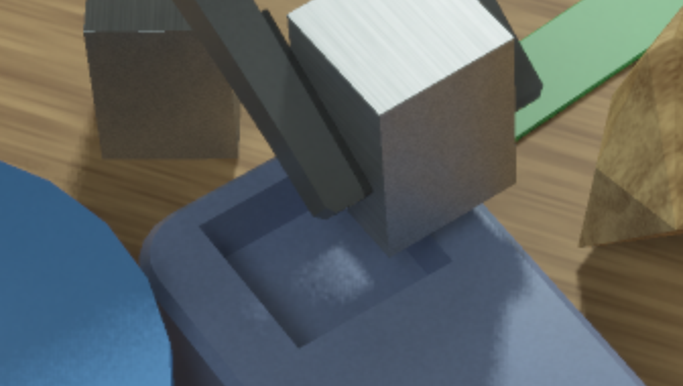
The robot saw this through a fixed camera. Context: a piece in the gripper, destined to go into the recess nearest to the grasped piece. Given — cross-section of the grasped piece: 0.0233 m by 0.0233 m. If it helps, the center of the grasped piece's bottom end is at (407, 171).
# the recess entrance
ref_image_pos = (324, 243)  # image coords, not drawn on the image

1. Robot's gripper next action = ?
Move the piece 13 mm left and 8 mm toward the camera. Then slide it straight in.
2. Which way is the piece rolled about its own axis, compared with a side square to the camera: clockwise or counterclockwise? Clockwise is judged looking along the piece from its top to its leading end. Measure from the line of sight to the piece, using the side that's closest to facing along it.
Counterclockwise
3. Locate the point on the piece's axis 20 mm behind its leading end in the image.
(403, 88)
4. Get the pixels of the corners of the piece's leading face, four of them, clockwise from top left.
(300, 159), (425, 87), (516, 183), (389, 258)
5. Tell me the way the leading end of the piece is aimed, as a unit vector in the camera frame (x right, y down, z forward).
[0.13, 0.60, 0.79]
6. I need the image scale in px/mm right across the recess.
6.6
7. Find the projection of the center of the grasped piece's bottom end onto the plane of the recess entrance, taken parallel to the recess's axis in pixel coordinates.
(408, 198)
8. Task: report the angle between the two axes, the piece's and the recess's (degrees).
1
